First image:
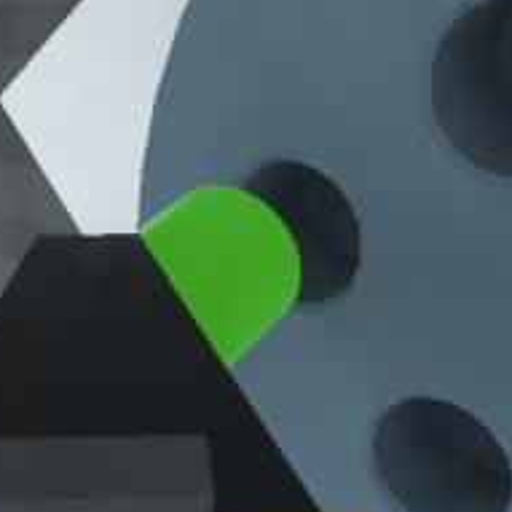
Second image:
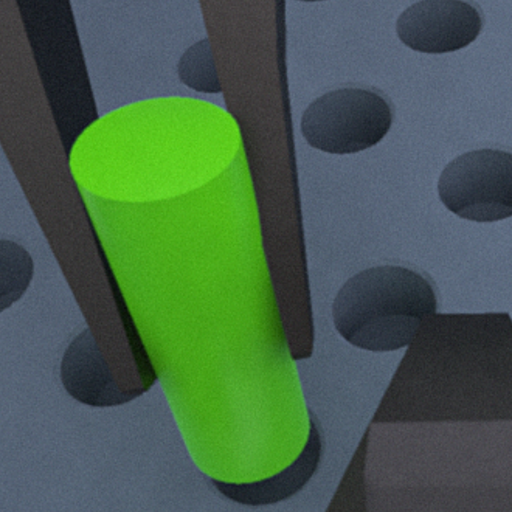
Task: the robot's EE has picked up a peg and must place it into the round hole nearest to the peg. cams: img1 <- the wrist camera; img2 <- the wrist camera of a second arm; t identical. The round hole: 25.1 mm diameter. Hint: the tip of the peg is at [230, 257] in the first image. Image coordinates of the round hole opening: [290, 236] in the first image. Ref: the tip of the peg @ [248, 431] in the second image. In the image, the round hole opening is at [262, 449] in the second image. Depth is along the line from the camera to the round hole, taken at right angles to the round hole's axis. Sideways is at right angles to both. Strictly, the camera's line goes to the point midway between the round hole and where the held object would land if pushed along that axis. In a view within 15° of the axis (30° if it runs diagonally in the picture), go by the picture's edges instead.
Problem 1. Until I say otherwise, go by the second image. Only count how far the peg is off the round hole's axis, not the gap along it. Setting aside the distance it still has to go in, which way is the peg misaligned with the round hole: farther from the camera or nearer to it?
Nearer
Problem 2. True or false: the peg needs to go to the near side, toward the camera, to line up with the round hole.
False
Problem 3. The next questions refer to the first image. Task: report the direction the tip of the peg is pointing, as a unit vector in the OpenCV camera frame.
[0.58, -0.48, 0.66]
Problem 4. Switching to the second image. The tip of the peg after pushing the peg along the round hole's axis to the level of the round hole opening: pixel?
[262, 460]
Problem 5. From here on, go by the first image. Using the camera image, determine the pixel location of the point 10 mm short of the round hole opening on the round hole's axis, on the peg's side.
[255, 256]
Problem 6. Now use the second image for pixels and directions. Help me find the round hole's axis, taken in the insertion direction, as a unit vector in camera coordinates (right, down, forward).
[0.04, 0.53, 0.85]
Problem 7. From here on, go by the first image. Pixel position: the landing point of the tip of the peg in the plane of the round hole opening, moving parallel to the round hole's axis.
[278, 230]
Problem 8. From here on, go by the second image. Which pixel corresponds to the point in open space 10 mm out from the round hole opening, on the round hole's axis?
[252, 428]
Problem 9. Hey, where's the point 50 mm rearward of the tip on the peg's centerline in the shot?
[191, 255]
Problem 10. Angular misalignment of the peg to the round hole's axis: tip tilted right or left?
left
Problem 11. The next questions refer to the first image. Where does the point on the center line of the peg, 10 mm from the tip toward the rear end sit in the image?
[198, 285]
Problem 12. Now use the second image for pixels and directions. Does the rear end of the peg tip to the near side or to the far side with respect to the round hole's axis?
far side
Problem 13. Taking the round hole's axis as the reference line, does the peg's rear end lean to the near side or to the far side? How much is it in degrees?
far side, 7°
